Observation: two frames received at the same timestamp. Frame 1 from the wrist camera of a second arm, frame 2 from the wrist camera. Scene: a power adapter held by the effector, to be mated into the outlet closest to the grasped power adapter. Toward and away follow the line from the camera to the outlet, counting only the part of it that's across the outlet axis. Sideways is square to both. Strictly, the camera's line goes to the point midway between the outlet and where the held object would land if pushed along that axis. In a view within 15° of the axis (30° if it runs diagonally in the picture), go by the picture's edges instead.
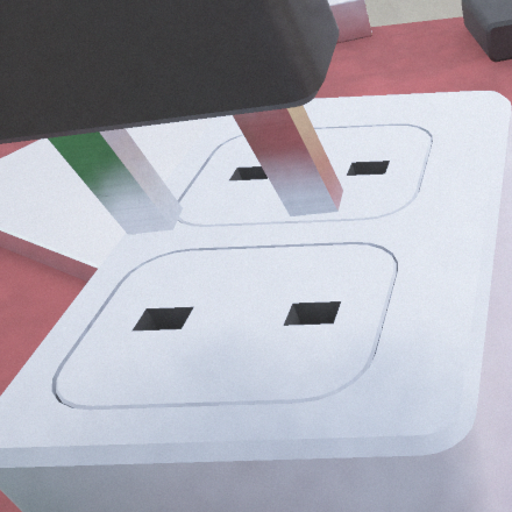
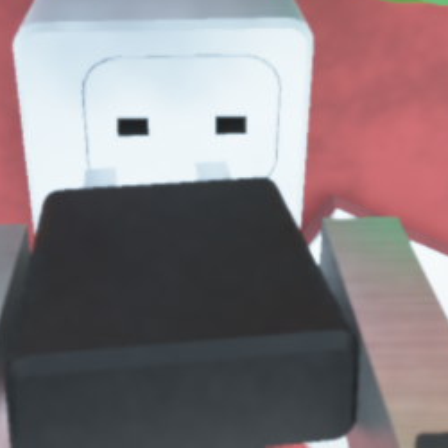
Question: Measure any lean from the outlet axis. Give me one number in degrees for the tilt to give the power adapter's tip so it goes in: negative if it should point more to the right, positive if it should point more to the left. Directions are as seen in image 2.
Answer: -4°
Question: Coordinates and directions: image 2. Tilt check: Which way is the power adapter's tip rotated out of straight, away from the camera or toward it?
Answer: The tip is rotated 9° away from the camera.
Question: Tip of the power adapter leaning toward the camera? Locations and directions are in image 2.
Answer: No
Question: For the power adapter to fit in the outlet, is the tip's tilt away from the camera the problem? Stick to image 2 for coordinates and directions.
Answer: Yes
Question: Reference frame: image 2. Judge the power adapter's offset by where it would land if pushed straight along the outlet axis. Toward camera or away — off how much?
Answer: 1 mm away from the camera.
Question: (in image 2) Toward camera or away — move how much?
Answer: 1 mm toward the camera.
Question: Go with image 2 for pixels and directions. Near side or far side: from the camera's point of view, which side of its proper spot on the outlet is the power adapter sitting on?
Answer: Far side
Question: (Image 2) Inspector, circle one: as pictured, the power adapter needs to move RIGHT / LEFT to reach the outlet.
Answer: Right
